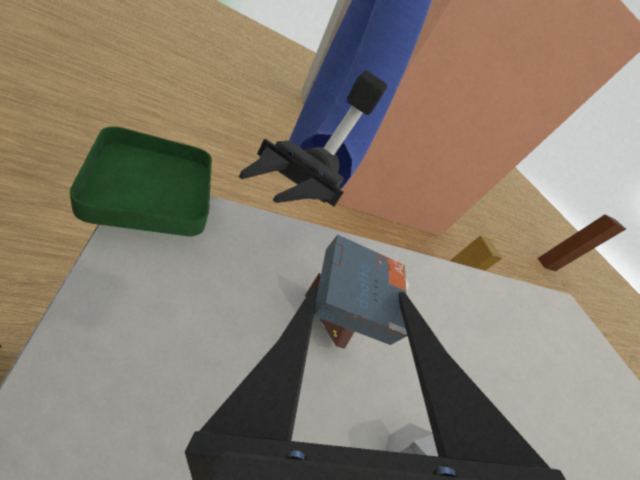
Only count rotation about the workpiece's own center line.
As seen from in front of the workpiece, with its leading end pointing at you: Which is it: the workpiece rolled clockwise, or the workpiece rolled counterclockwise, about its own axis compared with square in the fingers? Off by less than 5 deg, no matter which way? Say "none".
Counterclockwise
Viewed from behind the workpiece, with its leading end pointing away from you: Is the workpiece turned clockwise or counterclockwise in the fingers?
Clockwise
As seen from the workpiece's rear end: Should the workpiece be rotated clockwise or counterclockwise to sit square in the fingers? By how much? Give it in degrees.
Counterclockwise, 27 deg
